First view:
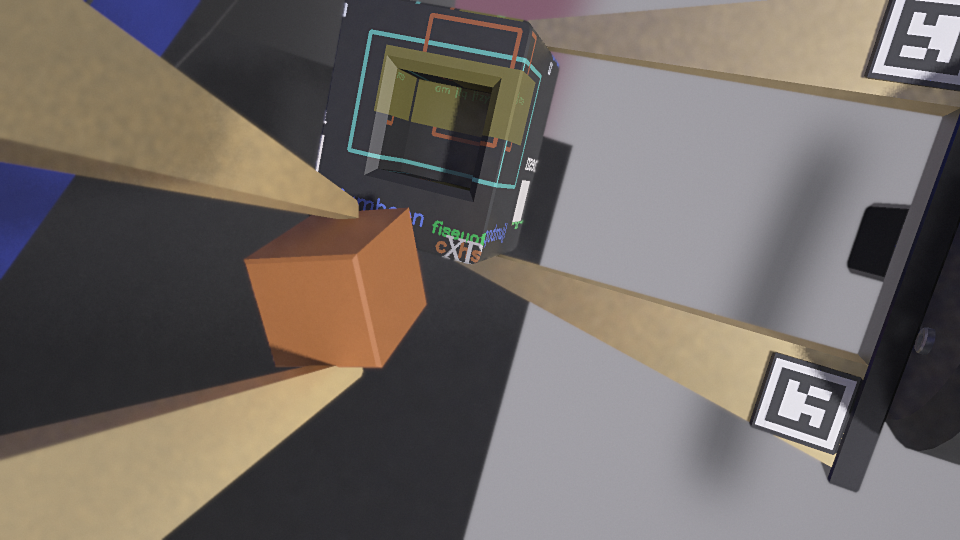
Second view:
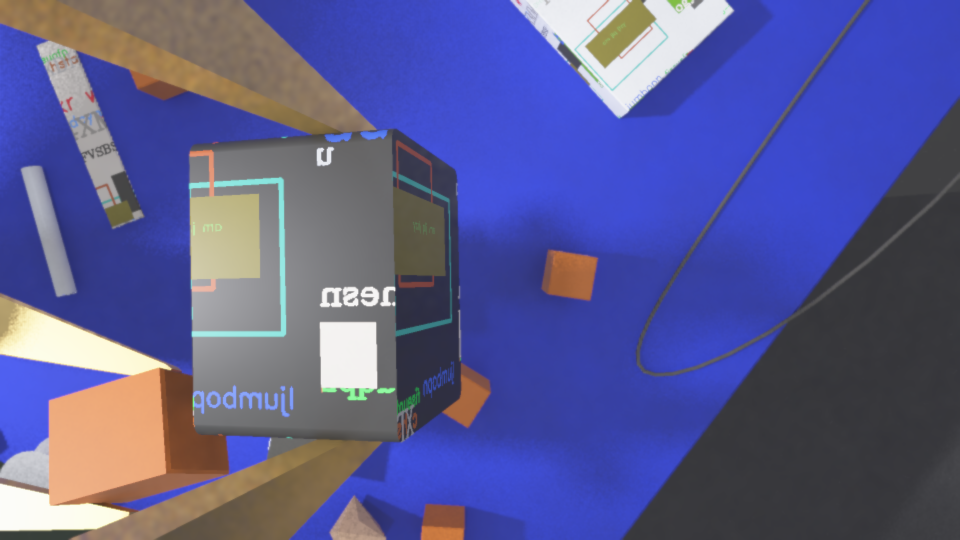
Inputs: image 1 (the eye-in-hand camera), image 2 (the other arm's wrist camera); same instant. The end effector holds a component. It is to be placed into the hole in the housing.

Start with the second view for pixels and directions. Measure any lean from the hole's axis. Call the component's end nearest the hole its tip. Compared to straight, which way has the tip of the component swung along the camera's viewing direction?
Away from the camera
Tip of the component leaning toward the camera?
No
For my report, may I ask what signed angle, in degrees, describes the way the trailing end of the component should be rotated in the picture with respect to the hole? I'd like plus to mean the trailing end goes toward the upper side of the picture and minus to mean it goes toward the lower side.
+16°
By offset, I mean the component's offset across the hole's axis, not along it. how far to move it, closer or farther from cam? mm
closer, 5.1 mm
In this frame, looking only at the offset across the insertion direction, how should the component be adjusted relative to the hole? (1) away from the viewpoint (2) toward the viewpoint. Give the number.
2
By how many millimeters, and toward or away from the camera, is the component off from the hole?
5.1 mm away from the camera.
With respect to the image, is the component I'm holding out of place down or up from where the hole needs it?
down
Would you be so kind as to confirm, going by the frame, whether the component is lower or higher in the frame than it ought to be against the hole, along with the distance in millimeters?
Lower, 27.6 mm
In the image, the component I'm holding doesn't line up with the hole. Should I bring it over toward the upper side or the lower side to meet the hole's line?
upper
